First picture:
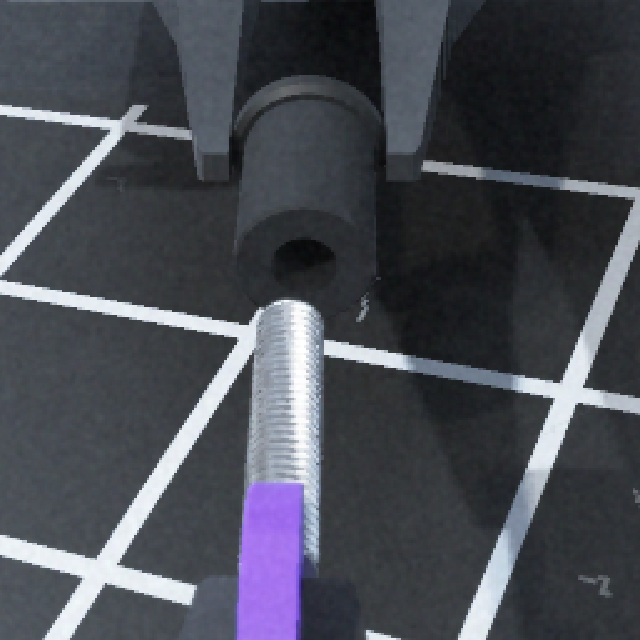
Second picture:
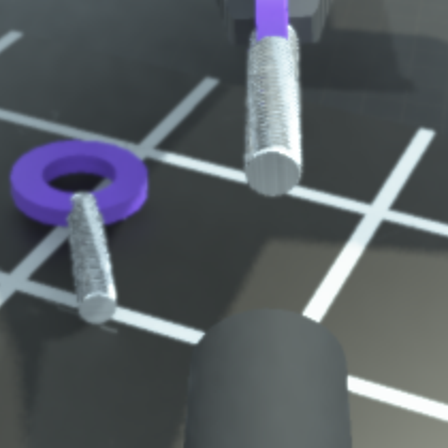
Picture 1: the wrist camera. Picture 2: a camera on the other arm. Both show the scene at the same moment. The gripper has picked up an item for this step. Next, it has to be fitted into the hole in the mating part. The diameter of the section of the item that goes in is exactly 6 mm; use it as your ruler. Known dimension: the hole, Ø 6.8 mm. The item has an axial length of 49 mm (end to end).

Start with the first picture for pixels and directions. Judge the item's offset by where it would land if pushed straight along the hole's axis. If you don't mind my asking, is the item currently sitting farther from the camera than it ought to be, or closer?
closer

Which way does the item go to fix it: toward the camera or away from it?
Away from the camera, 8.1 mm.
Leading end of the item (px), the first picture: (290, 325)
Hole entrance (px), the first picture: (304, 266)
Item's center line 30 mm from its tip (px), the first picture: (277, 585)
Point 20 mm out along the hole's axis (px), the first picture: (299, 395)
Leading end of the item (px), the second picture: (272, 173)
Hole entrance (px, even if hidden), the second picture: (268, 366)
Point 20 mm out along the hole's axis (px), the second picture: (269, 239)
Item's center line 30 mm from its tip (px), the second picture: (273, 37)
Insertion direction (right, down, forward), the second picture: [-0.01, 0.59, -0.81]
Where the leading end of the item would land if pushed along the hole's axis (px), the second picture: (272, 298)
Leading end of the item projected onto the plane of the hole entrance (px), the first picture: (296, 198)
